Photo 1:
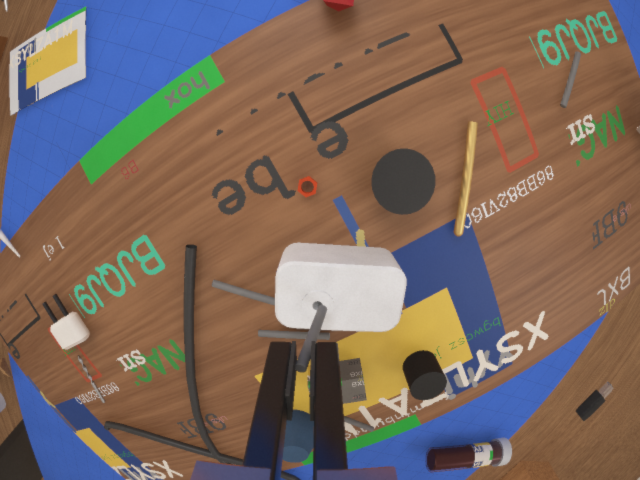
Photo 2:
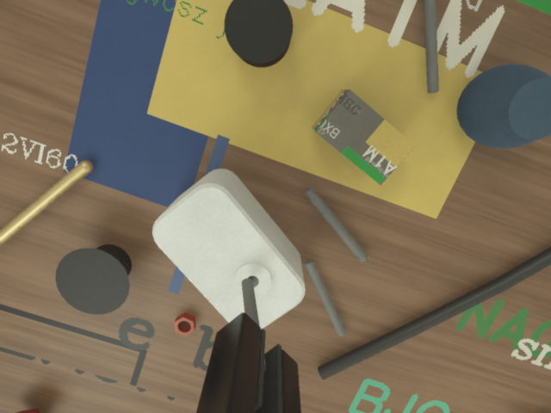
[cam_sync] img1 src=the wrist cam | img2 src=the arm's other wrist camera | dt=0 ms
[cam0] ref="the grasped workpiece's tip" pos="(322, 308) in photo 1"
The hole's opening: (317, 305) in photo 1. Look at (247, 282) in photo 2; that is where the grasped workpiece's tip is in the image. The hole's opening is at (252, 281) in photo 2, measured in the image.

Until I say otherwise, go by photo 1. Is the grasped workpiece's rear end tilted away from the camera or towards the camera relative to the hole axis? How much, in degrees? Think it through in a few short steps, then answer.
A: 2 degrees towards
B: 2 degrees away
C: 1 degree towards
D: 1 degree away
Tip at (322, 308)
30 mm back along its center line: (309, 345)
If it were straight, that would be at (323, 344)
The difference has a component of 1.8 px away from the camera
At about 2.03 px/mm, that's 1.8 / 2.03 = 0.9 mm
Its rear end leans asin(0.9 / 30) = 2° that way, so its tip points towards the camera
=> B
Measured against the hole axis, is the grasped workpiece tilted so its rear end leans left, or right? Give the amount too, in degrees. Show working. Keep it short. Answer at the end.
Tip at (322, 308)
30 mm back along its center line: (309, 345)
If it were straight, that would be at (323, 344)
The difference has a component of 14.1 px left
At about 2.51 px/mm, that's 14.1 / 2.51 = 5.6 mm
Its rear end leans asin(5.6 / 30) = 11° that way, so its tip points right
=> 11 degrees left
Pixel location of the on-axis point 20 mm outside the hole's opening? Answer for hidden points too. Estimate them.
(317, 327)
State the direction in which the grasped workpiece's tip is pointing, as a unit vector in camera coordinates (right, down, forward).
[0.19, -0.31, 0.93]
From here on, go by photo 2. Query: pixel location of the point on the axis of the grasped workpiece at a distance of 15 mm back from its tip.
(250, 306)
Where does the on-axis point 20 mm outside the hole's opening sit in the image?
(249, 307)
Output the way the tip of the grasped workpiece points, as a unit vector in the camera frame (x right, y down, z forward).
[-0.15, -0.39, 0.91]
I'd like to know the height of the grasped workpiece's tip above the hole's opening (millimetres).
3.7
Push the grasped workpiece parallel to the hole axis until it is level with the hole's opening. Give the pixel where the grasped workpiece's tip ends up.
(247, 278)
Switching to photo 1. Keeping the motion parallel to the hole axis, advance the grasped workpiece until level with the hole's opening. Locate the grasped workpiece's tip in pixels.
(322, 305)
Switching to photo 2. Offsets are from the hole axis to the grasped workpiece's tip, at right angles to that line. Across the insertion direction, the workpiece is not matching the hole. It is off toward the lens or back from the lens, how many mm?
Toward the lens, 1.3 mm.
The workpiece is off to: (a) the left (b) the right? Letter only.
a
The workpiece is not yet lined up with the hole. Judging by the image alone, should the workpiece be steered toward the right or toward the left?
Toward the right
